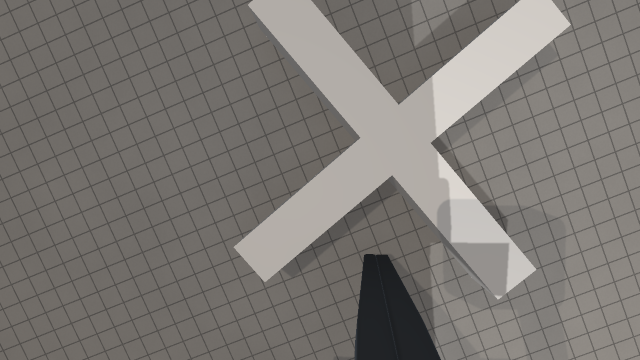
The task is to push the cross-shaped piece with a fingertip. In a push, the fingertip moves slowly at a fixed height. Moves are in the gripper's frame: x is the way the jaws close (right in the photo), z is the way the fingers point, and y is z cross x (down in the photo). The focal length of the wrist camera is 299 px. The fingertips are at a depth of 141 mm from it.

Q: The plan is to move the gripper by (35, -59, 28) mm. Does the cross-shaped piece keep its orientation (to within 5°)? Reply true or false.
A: false

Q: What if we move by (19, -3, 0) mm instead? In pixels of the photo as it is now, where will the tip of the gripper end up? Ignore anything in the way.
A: (415, 257)

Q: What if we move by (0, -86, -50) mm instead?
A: (452, 120)
